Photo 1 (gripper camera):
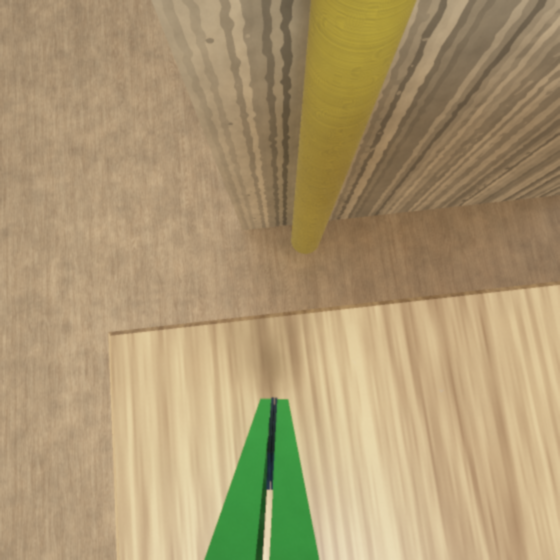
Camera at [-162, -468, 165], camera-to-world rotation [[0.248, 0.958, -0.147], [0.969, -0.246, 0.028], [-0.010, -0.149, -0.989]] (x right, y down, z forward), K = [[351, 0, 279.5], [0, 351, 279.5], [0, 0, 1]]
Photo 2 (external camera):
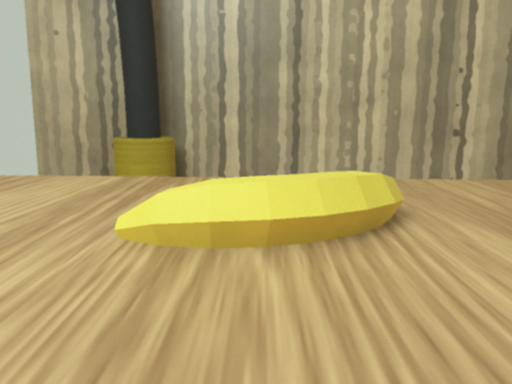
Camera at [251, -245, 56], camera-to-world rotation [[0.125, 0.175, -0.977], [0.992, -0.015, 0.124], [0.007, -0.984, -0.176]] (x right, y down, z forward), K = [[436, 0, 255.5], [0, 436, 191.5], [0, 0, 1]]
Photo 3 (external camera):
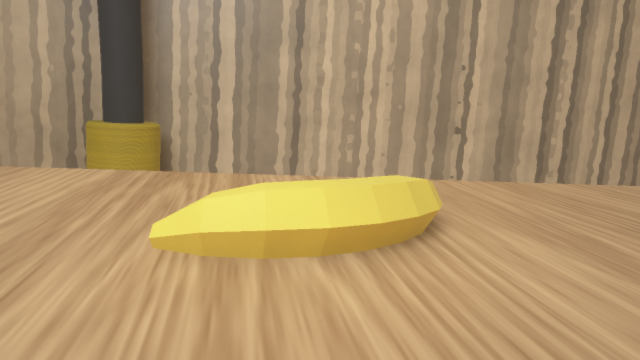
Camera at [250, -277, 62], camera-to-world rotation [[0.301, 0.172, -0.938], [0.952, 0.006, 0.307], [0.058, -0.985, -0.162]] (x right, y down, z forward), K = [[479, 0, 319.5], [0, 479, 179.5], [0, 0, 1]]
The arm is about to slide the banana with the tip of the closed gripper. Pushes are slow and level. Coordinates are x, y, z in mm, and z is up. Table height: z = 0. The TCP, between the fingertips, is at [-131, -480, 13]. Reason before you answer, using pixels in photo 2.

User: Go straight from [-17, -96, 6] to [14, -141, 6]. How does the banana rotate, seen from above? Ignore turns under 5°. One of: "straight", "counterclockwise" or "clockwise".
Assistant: Center of mass: [296, 206]
Path: [427, 191] to [381, 201]
The line of the push goes through the center of mass.
That leaves almost no lever to turn it.
Answer: straight
